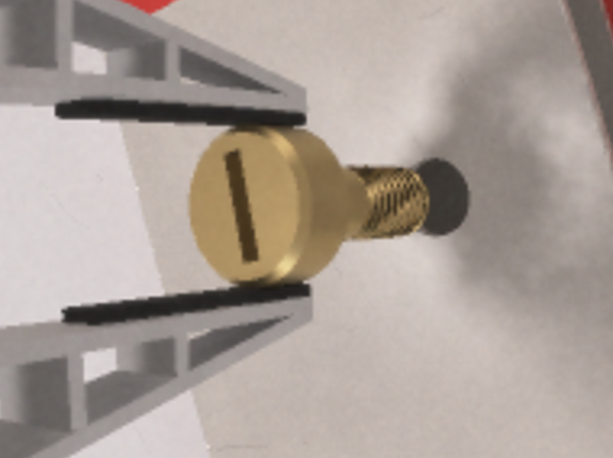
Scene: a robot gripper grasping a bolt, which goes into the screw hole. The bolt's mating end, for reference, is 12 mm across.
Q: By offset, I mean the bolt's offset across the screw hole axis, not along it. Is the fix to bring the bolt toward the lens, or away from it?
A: Toward the lens, 5.5 mm.
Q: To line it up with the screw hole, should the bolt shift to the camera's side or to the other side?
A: the camera's side
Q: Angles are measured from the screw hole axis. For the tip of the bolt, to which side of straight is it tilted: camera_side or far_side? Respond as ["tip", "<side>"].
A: ["tip", "camera_side"]
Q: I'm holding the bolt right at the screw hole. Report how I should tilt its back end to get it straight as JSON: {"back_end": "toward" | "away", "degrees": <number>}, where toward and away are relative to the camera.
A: {"back_end": "toward", "degrees": 4.2}
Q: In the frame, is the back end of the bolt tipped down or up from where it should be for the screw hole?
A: up
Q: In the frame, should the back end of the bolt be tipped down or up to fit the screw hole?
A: down
